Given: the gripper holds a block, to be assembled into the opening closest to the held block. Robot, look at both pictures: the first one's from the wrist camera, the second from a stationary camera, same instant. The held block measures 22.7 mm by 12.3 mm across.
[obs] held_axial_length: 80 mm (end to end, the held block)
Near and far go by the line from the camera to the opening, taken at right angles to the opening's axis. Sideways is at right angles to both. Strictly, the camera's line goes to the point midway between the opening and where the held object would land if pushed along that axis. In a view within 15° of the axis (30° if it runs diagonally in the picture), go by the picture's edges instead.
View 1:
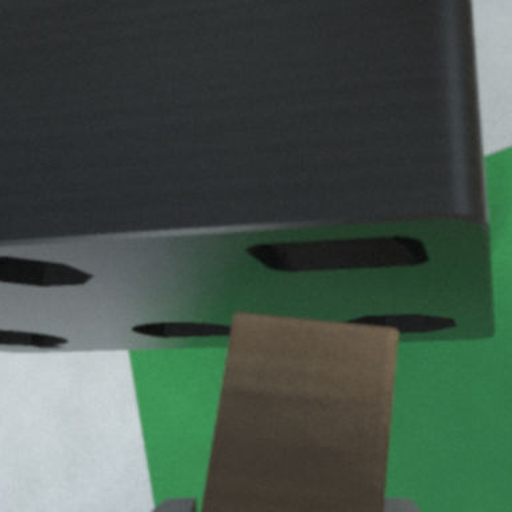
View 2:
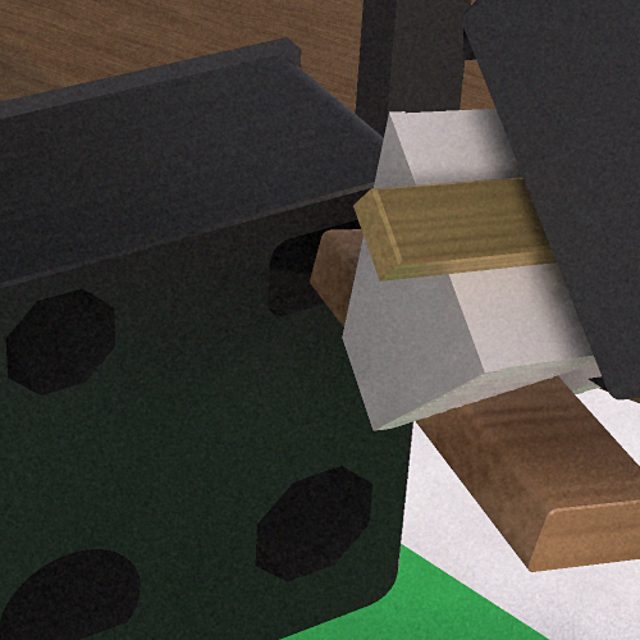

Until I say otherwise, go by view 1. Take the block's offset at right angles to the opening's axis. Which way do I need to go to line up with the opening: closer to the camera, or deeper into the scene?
Deeper into the scene.
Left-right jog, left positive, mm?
-3.1 mm
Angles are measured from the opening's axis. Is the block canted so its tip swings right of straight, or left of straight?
Right
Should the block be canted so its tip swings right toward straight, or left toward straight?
Left
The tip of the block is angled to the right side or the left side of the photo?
It is angled to the right side.
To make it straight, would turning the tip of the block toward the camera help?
No
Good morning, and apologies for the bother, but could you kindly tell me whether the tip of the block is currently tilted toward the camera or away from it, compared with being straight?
Toward
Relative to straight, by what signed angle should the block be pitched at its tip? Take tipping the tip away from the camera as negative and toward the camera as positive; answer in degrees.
-2°
